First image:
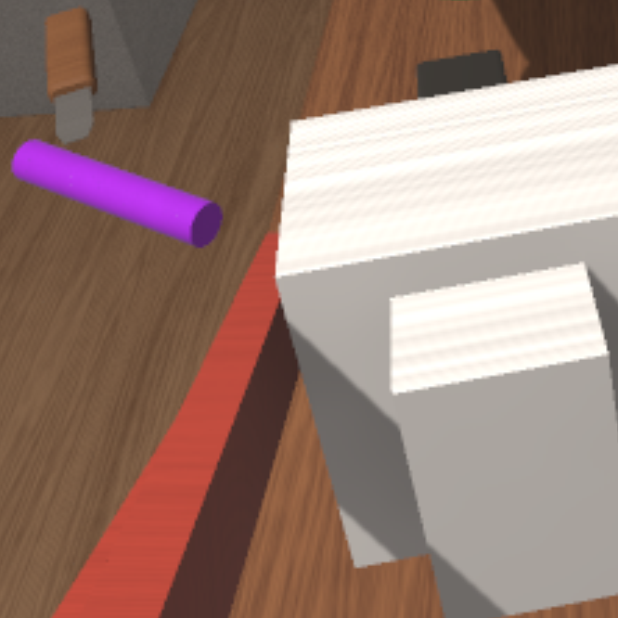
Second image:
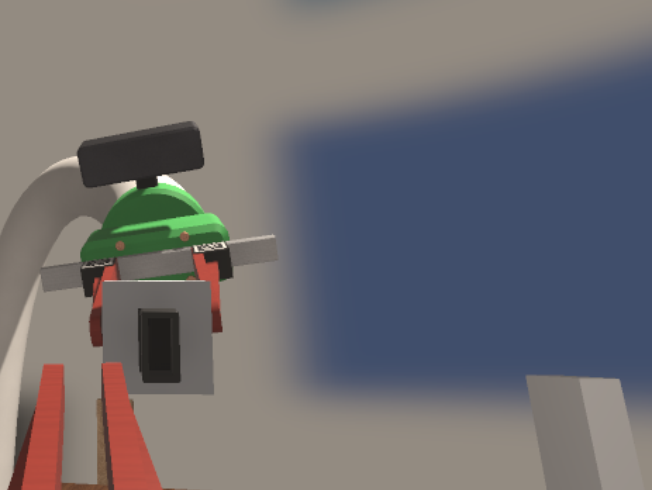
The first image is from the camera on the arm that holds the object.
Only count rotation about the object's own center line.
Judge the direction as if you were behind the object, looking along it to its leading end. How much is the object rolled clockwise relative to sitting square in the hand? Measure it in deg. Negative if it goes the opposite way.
-7

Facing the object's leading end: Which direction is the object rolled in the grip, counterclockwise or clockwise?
clockwise
